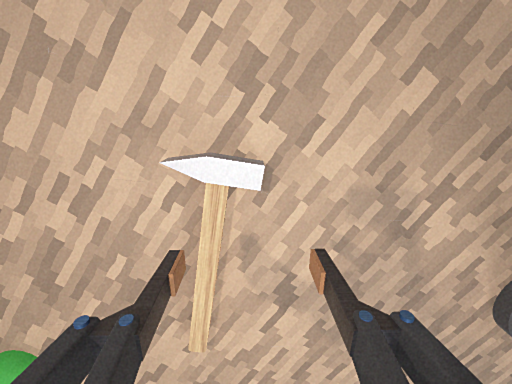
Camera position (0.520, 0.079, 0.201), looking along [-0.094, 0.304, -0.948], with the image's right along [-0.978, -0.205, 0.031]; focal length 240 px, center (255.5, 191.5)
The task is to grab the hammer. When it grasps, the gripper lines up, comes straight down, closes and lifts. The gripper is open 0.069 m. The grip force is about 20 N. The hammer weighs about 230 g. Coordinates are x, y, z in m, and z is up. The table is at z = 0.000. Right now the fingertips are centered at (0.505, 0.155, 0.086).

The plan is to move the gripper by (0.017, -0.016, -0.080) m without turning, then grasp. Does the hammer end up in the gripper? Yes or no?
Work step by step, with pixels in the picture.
Open fingertips: (190, 184) and (272, 184)
Their height above the table: 0.006 m
Way in: clear.
The fingers overlap it by 0.014 m from their tips.
Width at the pads: 0.045 m
Once gripped, the pads press on it about 10° from head-on.
Weight: about 230 g
Center of mass: (220, 185), 0.009 m horizontally from the middle of where it's gripped
The pads can hold that.
Answer: Yes

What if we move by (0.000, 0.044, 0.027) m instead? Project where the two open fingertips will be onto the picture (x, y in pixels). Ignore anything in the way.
(161, 365) and (299, 362)

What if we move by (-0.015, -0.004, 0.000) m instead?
(213, 257) and (336, 256)

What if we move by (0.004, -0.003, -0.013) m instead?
(184, 242) and (299, 241)

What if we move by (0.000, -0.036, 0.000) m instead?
(193, 198) and (328, 198)

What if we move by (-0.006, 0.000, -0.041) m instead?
(208, 227) and (303, 226)

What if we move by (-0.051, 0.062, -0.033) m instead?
(252, 312) and (340, 310)

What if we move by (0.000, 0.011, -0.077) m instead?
(205, 218) and (284, 218)

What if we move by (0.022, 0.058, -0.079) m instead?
(175, 258) and (249, 257)
